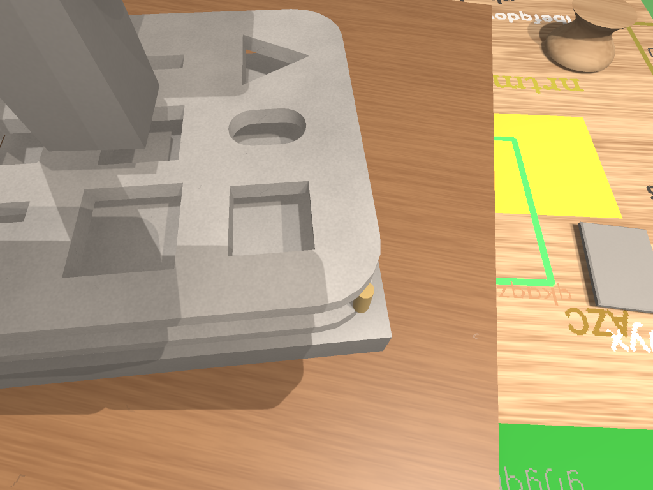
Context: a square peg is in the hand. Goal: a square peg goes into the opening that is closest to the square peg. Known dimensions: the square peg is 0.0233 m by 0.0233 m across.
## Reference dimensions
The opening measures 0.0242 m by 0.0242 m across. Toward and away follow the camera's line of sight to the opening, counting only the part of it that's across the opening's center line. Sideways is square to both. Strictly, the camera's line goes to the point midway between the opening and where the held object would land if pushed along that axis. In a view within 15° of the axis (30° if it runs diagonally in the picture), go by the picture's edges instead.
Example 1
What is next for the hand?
Turn the square peg 2° counterclockwise, as seen from its top. Shift the square peg 6.1 mm right and 10.6 mm to the far side. Then push it straight in.

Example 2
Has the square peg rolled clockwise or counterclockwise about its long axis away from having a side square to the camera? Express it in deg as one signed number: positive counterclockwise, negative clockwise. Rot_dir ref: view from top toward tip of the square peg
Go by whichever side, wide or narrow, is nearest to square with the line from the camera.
-33

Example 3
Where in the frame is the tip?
(107, 116)

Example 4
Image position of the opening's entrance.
(143, 133)

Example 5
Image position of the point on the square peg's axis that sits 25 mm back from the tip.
(47, 21)

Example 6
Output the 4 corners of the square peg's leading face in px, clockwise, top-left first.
(73, 87), (159, 85), (145, 148), (48, 151)

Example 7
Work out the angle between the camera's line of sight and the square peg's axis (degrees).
53°

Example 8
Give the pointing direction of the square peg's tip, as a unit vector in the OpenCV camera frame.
[-0.02, 0.47, 0.88]

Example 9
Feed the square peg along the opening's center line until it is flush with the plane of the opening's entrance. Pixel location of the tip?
(137, 162)

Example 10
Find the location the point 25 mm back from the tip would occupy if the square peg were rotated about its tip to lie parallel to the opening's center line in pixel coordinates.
(46, 21)
